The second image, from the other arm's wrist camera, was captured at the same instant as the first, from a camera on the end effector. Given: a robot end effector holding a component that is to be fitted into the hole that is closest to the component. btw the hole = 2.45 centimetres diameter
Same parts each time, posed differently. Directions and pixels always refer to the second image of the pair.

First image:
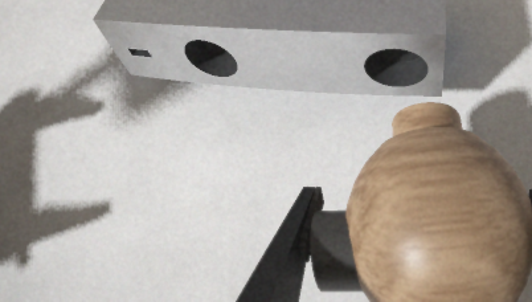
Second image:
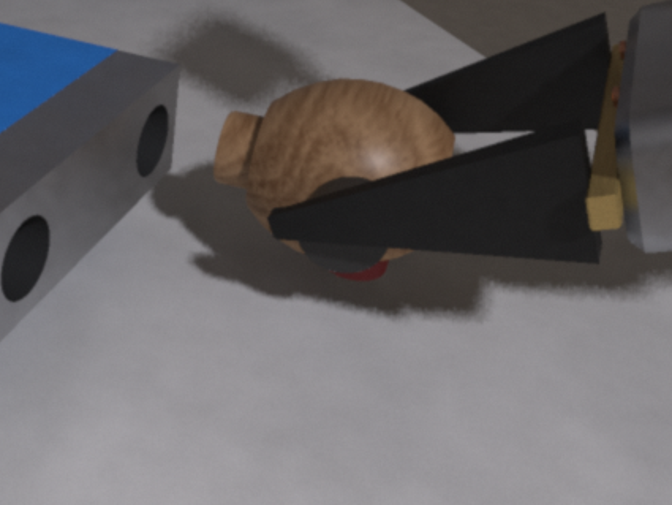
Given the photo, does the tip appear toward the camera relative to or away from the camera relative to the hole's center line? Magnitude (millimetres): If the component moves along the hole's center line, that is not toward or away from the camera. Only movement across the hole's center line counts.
away, 10.8 mm
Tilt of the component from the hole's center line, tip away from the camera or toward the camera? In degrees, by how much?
toward, 5°

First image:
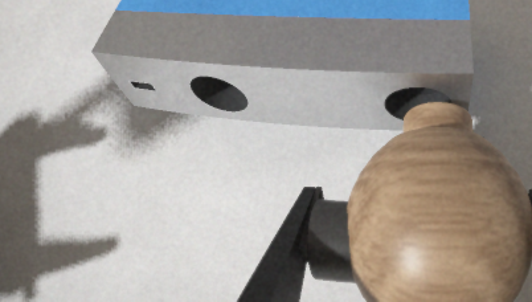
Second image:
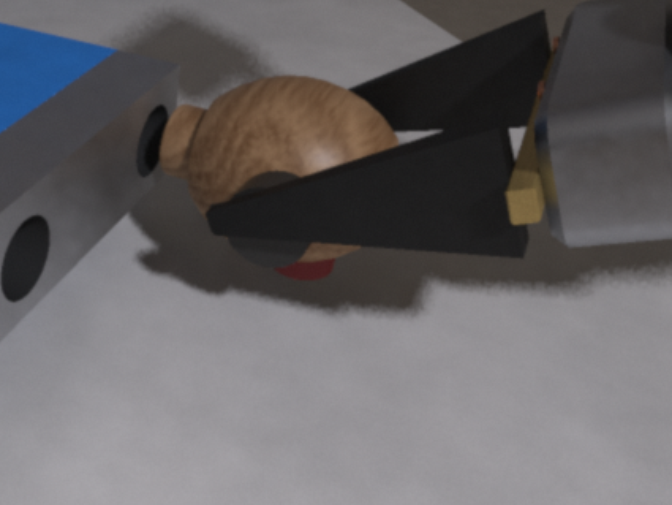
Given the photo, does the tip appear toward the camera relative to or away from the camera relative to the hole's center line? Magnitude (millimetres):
away, 6.4 mm
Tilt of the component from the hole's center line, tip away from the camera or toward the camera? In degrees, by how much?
0°

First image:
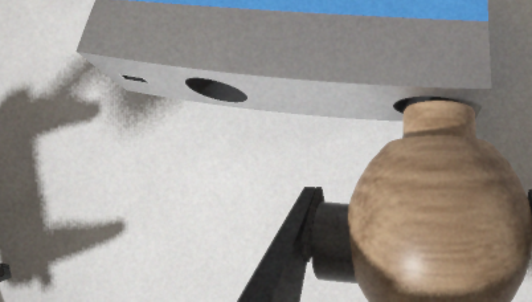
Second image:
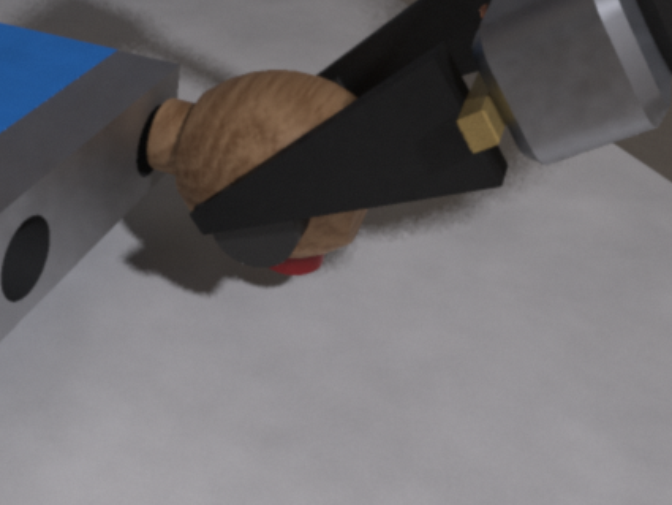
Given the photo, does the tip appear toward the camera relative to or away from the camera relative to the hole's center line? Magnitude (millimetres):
away, 2.1 mm
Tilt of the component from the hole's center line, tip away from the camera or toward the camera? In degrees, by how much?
toward, 1°
